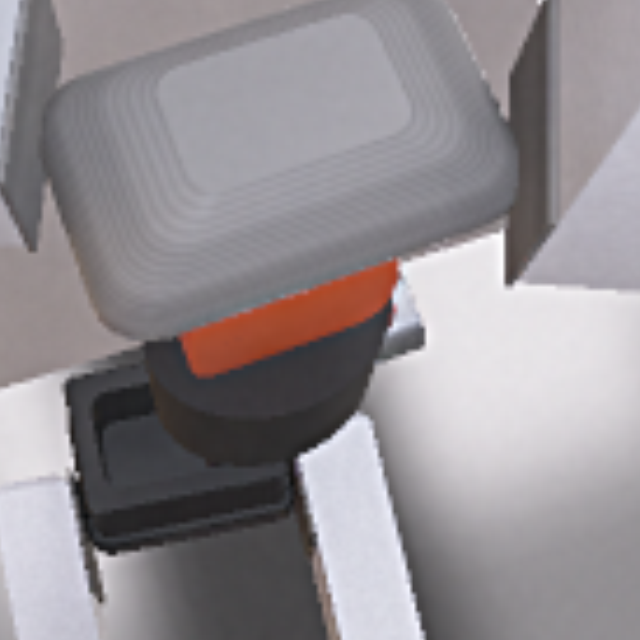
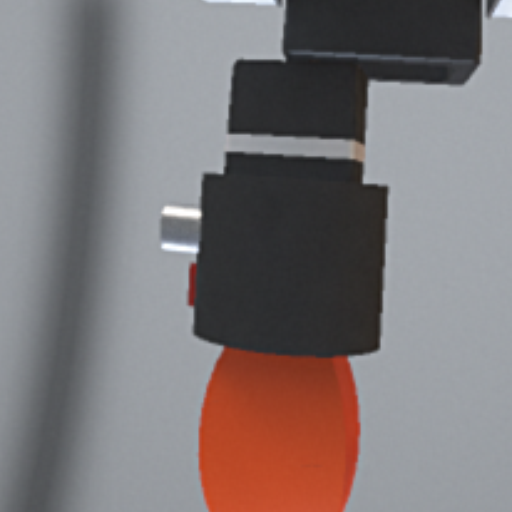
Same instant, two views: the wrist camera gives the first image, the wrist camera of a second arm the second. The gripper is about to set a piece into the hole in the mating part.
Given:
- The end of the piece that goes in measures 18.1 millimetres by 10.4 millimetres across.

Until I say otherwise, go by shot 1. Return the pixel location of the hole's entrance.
(175, 426)
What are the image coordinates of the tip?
(260, 411)
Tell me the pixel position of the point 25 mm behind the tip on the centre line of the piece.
(264, 355)
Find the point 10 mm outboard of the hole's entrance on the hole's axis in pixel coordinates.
(171, 407)
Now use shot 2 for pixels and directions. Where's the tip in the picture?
(302, 67)
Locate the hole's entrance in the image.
(380, 71)
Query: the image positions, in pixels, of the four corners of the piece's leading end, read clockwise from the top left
(234, 58), (355, 62), (367, 75), (255, 71)
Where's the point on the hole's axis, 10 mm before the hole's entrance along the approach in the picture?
(376, 140)
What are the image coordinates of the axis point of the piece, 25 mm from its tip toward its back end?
(290, 243)
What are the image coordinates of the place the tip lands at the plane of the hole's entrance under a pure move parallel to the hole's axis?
(302, 66)
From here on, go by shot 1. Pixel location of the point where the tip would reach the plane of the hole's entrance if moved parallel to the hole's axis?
(260, 411)
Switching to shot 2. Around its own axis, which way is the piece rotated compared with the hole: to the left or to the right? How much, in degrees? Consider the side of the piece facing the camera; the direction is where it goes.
left, 8.3 degrees
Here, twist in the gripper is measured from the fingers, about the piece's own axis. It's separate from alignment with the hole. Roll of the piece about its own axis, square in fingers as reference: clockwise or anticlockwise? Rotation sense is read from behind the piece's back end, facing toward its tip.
anticlockwise
